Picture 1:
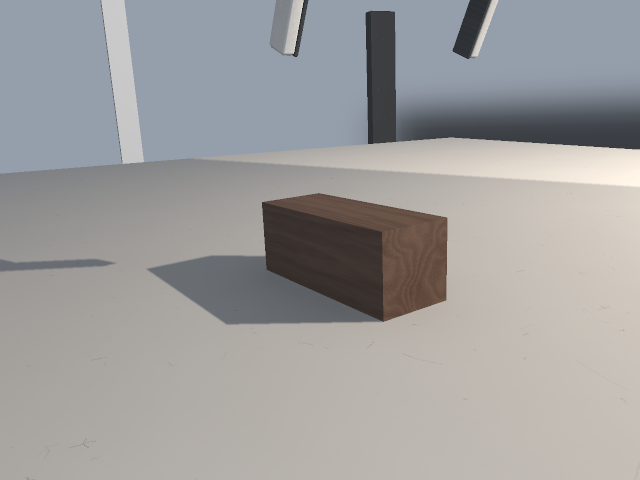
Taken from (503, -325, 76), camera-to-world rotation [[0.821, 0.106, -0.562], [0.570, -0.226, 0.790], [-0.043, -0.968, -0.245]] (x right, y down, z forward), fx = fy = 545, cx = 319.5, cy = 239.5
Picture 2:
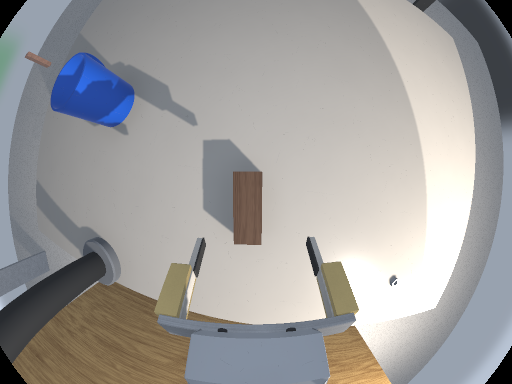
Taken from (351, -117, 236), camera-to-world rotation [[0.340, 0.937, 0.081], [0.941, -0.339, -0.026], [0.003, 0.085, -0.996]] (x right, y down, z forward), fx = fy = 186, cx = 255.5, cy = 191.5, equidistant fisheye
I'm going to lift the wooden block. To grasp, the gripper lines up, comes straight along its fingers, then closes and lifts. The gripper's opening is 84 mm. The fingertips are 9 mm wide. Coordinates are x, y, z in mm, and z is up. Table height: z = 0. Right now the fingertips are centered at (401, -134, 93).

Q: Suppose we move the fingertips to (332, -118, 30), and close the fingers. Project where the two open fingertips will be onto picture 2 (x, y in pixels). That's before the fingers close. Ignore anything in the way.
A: (210, 161) and (285, 160)

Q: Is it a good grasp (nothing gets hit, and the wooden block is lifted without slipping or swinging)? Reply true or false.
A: false
